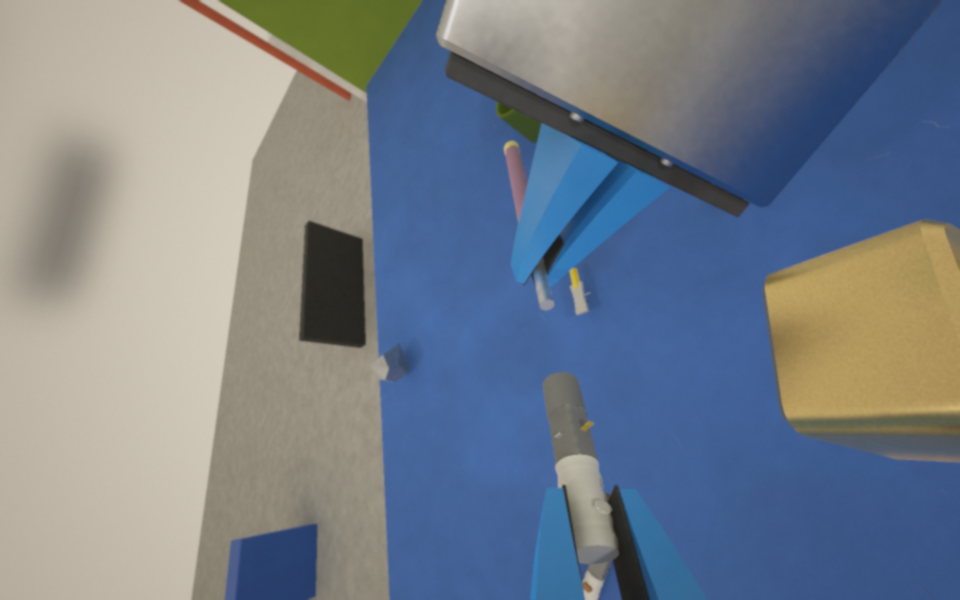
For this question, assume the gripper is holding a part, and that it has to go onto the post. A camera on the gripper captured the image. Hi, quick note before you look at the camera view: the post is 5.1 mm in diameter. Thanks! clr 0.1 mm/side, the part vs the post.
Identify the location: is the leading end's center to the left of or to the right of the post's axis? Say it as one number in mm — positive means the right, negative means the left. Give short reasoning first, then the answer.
Leading end at (560, 383), post at (547, 305)
Gap along the axis ≈ 30.2 mm
Pushed straight on, it lands at (545, 312)
Its miss has a component of 3.5 px to the left
Scale that way ≈ 2.88 px/mm
Offset = 3.5 / 2.88 = 1.2 mm
Final answer: -1.2

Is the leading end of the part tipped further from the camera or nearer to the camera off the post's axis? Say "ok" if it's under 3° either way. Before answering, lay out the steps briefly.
If it were straight, the part would be seen about 56° from end-on
It's seen about 50° from end-on
Its tail end leans 56 - 50 = 6° nearer to the camera, so its leading end points further from the camera
Final answer: Further

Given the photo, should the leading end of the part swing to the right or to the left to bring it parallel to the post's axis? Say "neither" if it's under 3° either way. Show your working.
Leading end at (560, 383)
30 mm back along its center line: (580, 484)
If it were straight, that would be at (583, 490)
The difference has a component of 1.6 px to the left
At about 4.34 px/mm, that's 1.6 / 4.34 = 0.4 mm
Its tail end leans asin(0.4 / 30) = 1° that way, so its leading end points to the right
Final answer: neither

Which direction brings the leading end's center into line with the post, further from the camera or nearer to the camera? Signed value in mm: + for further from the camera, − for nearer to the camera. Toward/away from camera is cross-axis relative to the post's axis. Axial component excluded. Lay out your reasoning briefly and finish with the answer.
Leading end at (560, 383), post at (547, 305)
Gap along the axis ≈ 30.2 mm
Pushed straight on, it lands at (545, 312)
Its miss has a component of 6.9 px further from the camera
Scale that way ≈ 2.01 px/mm
Offset = 6.9 / 2.01 = 3.4 mm
Final answer: -3.4
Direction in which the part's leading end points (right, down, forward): [0.01, -0.60, 0.80]
